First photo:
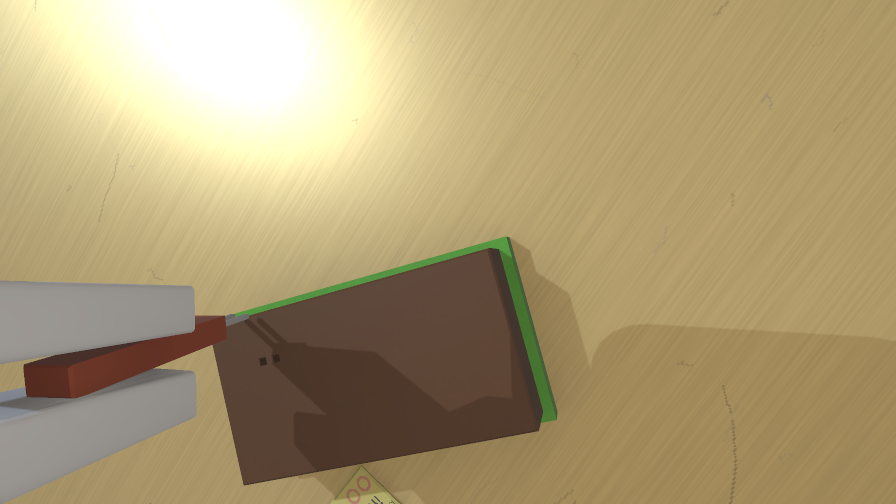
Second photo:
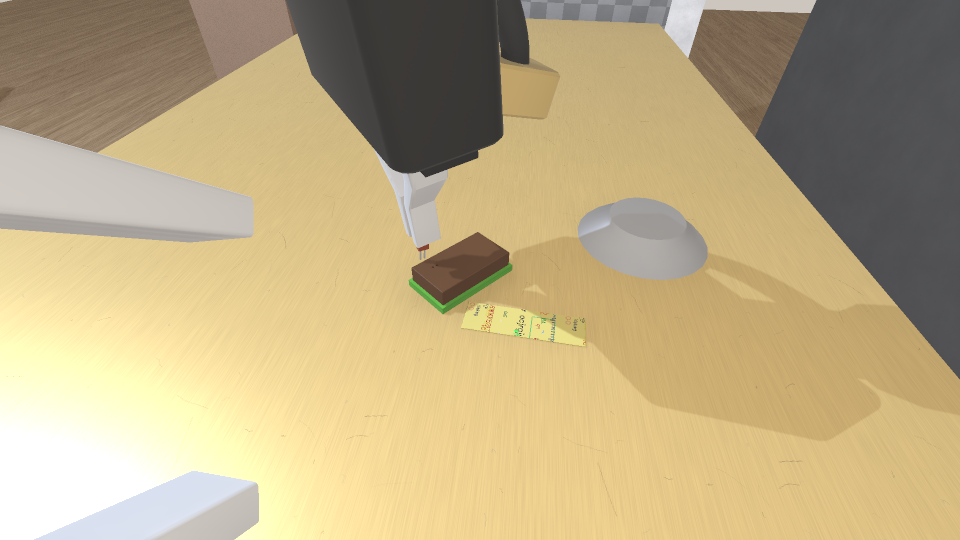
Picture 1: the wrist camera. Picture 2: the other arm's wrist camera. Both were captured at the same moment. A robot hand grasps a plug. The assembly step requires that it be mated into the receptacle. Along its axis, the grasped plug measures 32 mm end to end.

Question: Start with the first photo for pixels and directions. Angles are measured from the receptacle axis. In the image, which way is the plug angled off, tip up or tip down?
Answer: Tip up
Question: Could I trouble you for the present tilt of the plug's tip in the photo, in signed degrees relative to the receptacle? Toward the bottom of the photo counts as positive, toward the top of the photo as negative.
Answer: -6°
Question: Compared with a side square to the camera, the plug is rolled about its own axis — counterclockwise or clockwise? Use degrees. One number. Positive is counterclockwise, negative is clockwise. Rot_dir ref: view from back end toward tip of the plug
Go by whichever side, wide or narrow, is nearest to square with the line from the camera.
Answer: -16
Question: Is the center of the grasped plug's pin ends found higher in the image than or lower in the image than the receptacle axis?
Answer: higher
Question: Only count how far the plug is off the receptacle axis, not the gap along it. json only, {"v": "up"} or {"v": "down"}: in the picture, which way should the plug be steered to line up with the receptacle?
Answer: {"v": "down"}
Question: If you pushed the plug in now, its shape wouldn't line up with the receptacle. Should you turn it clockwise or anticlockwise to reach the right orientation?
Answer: Turn it anticlockwise.
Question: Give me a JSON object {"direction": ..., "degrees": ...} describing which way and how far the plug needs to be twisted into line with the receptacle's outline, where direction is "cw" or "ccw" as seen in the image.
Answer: {"direction": "ccw", "degrees": 13}
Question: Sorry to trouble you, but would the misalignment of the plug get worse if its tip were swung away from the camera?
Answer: Yes
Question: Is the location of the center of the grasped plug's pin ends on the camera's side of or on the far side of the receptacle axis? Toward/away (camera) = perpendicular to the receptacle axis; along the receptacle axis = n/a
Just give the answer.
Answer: far side
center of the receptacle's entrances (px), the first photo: [269, 360]
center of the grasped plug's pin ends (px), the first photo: [239, 316]
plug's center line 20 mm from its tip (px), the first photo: [143, 349]
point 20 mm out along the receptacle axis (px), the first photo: [174, 391]
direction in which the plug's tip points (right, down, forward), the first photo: [0.19, -0.08, 0.98]
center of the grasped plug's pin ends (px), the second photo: [422, 258]
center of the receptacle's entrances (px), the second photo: [434, 266]
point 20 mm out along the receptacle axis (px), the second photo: [432, 237]
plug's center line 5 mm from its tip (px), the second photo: [422, 252]
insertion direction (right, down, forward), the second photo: [-0.01, 0.75, 0.66]
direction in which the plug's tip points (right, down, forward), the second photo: [-0.11, 0.71, 0.70]
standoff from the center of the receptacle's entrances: 2 mm
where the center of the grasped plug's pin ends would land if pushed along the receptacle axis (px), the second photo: [422, 260]
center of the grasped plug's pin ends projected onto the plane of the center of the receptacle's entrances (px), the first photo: [246, 315]
